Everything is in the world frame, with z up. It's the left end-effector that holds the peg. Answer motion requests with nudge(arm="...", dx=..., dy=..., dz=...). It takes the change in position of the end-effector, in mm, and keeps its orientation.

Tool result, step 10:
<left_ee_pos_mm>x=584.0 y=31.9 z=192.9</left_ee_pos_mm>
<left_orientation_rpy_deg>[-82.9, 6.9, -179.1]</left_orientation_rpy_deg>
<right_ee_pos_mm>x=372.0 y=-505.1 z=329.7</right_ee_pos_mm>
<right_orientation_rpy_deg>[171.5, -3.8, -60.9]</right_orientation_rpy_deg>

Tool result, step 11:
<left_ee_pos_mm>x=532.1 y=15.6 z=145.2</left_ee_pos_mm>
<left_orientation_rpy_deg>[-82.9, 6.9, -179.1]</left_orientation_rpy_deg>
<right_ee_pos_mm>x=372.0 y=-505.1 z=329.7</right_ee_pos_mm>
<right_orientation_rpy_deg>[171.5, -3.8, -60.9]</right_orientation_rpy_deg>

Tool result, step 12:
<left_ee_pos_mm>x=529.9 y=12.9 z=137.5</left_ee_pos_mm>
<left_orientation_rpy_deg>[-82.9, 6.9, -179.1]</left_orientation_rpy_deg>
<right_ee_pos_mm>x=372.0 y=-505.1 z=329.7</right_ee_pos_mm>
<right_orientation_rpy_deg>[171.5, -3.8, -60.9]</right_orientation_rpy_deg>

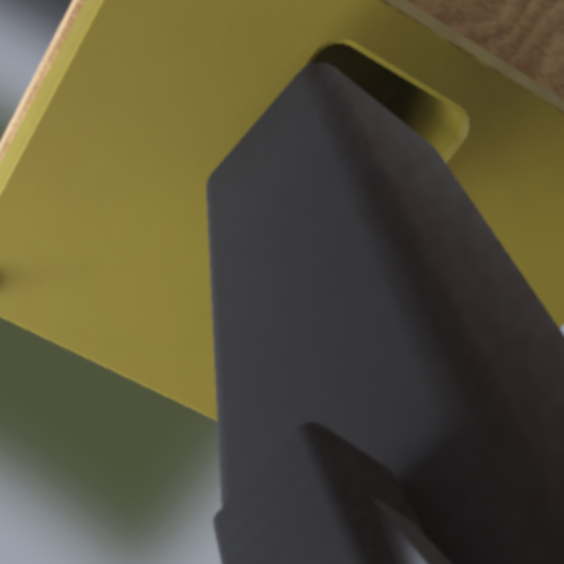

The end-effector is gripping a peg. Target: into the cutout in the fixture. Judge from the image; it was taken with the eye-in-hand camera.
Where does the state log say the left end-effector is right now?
x=529.9 y=12.9 z=137.5
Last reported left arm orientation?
[-82.9, 6.9, -179.1]
